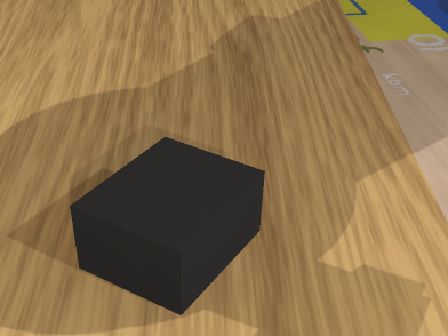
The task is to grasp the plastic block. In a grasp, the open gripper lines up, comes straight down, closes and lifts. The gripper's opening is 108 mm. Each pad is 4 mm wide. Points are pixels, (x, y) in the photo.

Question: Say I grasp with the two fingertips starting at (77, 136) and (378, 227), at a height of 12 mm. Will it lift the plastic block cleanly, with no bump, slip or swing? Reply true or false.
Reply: false
